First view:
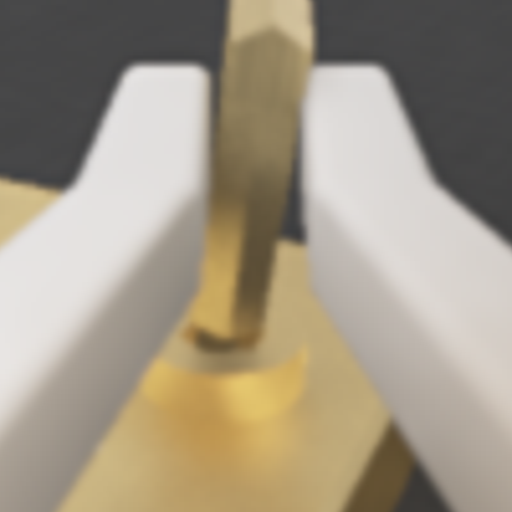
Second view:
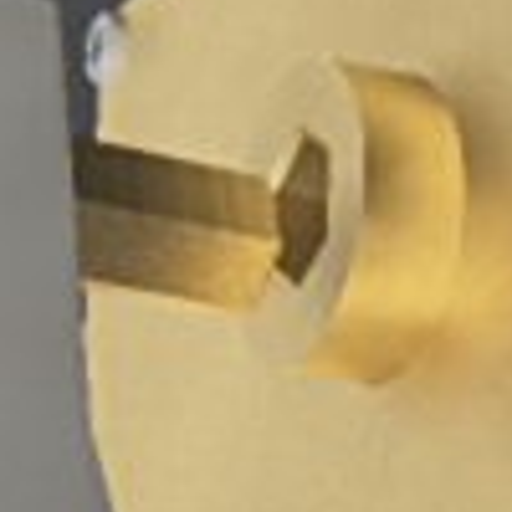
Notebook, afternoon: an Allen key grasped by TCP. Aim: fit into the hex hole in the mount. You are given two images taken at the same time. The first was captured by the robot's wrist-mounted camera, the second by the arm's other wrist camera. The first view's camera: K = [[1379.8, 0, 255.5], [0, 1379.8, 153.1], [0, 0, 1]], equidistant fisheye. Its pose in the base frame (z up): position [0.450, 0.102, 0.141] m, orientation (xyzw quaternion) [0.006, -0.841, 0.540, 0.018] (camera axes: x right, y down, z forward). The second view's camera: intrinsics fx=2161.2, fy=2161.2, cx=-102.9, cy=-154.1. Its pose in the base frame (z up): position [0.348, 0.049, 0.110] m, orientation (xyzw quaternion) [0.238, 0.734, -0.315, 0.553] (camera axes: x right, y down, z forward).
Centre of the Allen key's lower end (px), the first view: [226, 318]
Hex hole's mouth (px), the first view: [222, 328]
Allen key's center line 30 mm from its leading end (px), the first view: [263, 78]
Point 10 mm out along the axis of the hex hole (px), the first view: [224, 254]
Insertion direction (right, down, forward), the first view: [-0.04, 0.91, 0.42]
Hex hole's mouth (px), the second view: [294, 210]
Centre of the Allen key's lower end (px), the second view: [248, 249]
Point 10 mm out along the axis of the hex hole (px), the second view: [148, 184]
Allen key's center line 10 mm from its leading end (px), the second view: [104, 217]
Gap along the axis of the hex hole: 4 mm
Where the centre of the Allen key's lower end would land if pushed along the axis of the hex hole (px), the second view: [305, 259]
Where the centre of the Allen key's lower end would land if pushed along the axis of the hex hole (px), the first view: [225, 347]

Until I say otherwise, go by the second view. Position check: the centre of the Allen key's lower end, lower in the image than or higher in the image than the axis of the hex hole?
Lower

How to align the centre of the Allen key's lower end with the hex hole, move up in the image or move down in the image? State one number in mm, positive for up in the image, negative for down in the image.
3

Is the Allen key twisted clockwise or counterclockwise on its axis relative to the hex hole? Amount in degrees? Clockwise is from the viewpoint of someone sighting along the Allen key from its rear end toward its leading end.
Counterclockwise, 21°

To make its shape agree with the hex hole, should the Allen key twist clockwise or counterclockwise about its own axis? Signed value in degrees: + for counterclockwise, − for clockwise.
-21

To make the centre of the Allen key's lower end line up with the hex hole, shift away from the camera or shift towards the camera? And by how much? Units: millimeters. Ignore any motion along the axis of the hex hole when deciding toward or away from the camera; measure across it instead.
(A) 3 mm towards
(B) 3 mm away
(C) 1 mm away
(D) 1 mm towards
B

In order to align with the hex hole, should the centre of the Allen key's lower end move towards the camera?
No

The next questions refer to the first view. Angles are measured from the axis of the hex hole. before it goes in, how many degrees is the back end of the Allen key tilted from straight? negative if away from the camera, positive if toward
+2°
